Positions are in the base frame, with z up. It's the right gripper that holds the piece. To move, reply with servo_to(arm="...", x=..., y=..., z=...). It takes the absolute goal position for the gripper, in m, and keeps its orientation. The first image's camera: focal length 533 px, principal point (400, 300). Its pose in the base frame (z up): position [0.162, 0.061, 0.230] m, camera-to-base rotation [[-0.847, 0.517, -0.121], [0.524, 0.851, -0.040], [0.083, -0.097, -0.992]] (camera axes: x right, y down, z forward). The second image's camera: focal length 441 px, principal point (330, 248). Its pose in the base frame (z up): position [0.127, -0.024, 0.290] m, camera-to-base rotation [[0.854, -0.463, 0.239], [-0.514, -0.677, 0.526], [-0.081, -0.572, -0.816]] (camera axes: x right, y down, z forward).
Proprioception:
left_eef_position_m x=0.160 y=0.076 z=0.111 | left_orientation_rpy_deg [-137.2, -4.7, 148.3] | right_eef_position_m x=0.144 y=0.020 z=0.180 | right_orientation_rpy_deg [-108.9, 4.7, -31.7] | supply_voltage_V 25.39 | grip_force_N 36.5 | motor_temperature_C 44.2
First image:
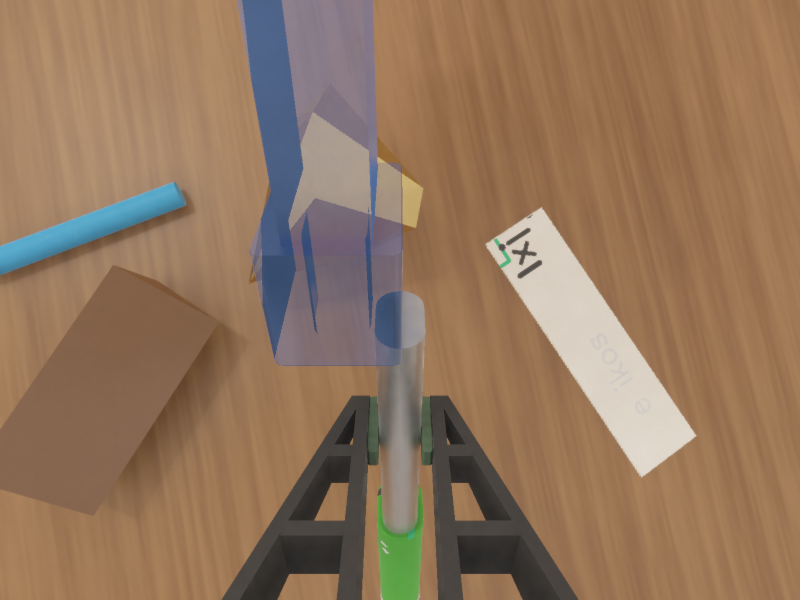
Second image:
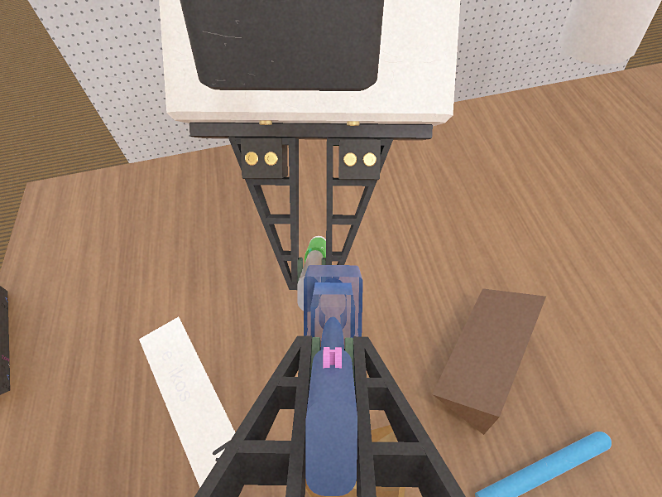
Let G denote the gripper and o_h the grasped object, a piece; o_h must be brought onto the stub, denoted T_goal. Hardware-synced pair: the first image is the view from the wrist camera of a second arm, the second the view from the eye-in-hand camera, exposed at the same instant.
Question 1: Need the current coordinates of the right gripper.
x=0.144 y=0.020 z=0.180

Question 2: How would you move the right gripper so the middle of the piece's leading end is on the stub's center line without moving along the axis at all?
servo_to(arm="right", x=0.136, y=0.026, z=0.182)
